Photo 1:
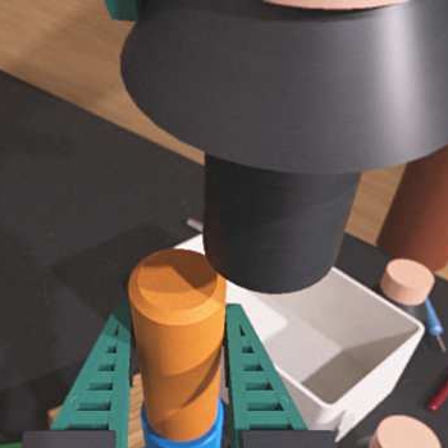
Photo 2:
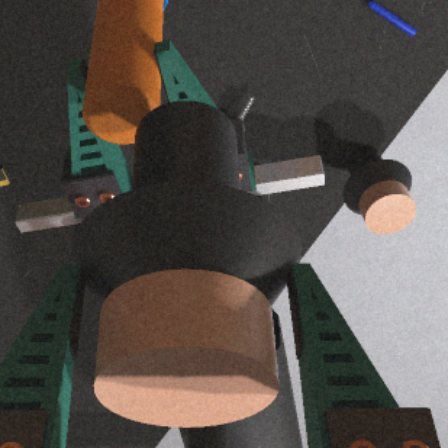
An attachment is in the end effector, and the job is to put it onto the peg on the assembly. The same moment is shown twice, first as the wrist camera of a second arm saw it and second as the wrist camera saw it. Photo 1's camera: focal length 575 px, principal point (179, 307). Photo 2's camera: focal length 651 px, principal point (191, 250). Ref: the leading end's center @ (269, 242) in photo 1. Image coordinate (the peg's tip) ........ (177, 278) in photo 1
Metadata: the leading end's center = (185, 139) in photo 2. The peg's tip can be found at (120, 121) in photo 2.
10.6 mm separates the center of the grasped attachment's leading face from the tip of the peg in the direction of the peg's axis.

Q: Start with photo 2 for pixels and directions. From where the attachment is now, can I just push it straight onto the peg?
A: Not yet. Shift the attachment 16.5 mm to the left and 4.6 mm away from the viewer. Then push it straight on.
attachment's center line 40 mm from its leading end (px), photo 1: (303, 30)
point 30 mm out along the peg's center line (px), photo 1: (174, 158)
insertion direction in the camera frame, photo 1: [0.02, 0.59, 0.80]
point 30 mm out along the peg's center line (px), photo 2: (113, 209)
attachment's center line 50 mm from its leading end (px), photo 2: (186, 314)
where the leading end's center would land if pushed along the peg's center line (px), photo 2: (185, 110)
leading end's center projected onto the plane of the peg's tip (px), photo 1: (263, 278)
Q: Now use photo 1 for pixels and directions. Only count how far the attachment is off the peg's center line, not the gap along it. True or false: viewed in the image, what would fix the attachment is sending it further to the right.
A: False
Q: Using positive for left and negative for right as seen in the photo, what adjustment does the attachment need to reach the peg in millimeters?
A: +17.1 mm
